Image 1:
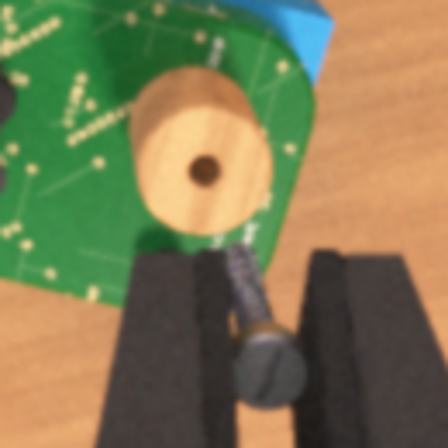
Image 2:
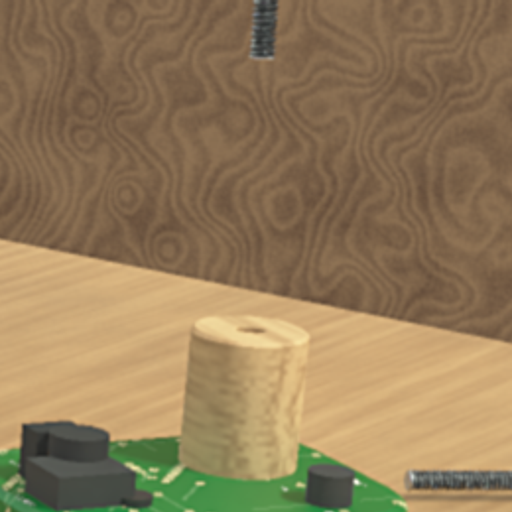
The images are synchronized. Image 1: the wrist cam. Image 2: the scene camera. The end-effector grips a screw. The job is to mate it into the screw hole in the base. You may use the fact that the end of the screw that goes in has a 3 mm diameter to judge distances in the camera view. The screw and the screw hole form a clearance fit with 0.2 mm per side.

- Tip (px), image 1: (238, 257)
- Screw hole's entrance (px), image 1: (204, 170)
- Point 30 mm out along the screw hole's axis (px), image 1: (238, 278)
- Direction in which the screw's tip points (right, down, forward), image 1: [0.00, -0.24, 0.97]
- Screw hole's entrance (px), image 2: (250, 329)
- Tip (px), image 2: (262, 58)
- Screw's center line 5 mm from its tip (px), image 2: (265, 13)
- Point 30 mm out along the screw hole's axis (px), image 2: (276, 69)
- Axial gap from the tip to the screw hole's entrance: 30.9 mm
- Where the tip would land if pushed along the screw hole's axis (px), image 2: (236, 325)
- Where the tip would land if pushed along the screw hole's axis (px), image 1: (203, 150)
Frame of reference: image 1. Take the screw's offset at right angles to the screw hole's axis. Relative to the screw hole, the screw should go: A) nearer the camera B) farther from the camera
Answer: B
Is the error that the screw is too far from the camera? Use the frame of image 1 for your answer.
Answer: No
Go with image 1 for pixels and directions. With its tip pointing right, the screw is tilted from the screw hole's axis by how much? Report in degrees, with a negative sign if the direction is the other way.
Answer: +1
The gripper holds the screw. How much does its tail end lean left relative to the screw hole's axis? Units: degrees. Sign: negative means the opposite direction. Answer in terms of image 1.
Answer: +1
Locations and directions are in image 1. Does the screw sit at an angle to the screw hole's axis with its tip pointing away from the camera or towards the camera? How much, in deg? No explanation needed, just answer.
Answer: 1° away
